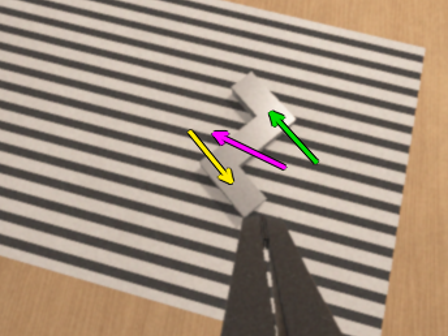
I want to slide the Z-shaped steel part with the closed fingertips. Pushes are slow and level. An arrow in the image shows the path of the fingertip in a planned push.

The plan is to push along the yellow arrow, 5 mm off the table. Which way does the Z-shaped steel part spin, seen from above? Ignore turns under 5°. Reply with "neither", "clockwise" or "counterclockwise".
counterclockwise
